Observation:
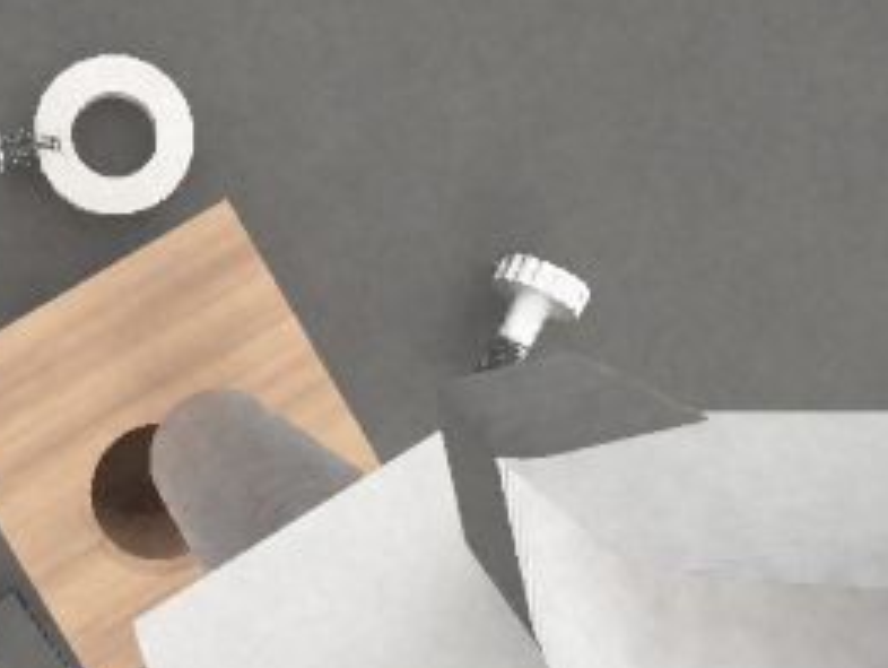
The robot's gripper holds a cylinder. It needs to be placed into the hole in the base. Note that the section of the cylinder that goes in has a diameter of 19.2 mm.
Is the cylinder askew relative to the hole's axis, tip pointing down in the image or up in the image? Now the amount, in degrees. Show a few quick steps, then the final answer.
Tip at x=219, y=457
50 mm back along its center line: x=338, y=586
If it were straight, that would be at x=313, y=522
The difference has a component of 65.8 px down in the image
At about 11.48 px/mm, that's 65.8 / 11.48 = 5.7 mm
Its back end leans asin(5.7 / 50) = 7° that way, so its tip points up in the image
=> Up, 7°
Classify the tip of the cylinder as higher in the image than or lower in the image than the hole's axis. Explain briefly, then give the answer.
Tip at x=219, y=457, hole at x=160, y=493
Gap along the axis ≈ 10.2 mm
Pushed straight in, it lands at x=208, y=449
Its miss has a component of 43.3 px up in the image
Scale that way ≈ 6.87 px/mm
Offset = 43.3 / 6.87 = 6.3 mm
=> Higher
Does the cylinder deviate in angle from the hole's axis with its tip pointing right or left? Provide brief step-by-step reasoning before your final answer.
Tip at x=219, y=457
50 mm back along its center line: x=338, y=586
If it were straight, that would be at x=313, y=522
The difference has a component of 26.6 px right
At about 11.14 px/mm, that's 26.6 / 11.14 = 2.4 mm
Its back end leans asin(2.4 / 50) = 3° that way, so its tip points left
=> Left
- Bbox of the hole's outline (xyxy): [91, 424, 227, 562]
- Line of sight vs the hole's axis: 10°
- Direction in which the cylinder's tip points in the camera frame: [-0.17, -0.09, 0.98]
